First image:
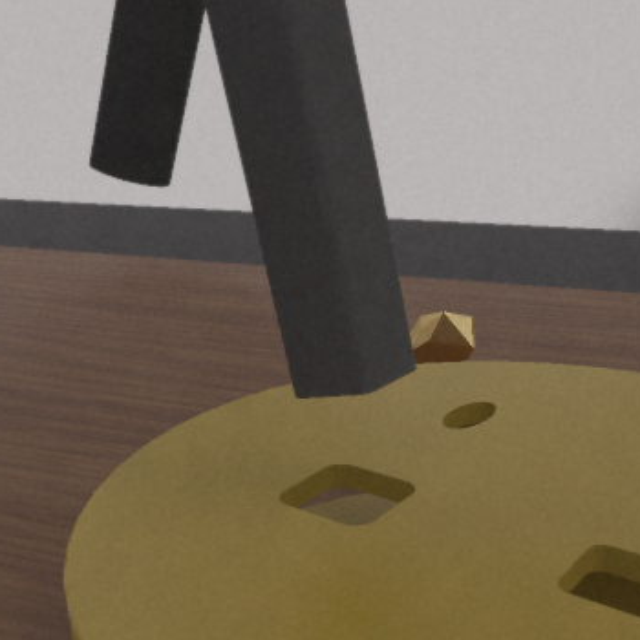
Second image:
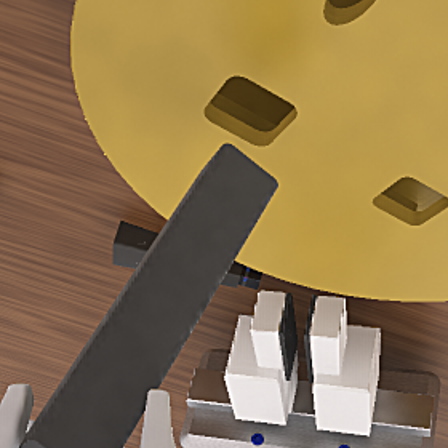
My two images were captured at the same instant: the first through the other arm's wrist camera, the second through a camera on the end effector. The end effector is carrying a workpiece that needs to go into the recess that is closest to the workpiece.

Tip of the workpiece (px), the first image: (356, 383)
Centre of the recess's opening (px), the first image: (347, 492)
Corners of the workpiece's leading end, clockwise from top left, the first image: (290, 399), (345, 373), (421, 367), (368, 394)
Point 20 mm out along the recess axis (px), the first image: (345, 375)
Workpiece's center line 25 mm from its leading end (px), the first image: (321, 218)
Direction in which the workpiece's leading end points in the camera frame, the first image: [0.21, 0.94, 0.27]
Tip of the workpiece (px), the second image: (238, 178)
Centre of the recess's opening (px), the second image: (249, 113)
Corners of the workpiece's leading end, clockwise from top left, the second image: (226, 139), (282, 183), (249, 215), (197, 174)
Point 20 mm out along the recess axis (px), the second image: (230, 184)
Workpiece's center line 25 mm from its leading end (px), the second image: (187, 259)
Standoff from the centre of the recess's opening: 18.6 mm
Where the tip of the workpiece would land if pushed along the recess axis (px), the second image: (256, 112)
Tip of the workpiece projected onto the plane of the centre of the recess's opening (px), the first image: (357, 491)
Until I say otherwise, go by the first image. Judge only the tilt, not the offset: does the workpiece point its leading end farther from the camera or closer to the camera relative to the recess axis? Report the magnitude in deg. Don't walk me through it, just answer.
9 degrees closer
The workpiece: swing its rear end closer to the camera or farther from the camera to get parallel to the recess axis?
Closer
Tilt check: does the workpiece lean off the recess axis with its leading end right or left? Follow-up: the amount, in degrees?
11 degrees right
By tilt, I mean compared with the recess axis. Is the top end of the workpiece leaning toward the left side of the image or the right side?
Left side
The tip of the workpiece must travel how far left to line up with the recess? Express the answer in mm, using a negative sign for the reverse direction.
1.6
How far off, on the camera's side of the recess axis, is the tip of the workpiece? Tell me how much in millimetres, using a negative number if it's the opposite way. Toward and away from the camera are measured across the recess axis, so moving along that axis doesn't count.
-0.2
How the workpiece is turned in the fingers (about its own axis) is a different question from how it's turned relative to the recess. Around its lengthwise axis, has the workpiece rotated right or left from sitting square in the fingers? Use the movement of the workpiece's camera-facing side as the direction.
Left
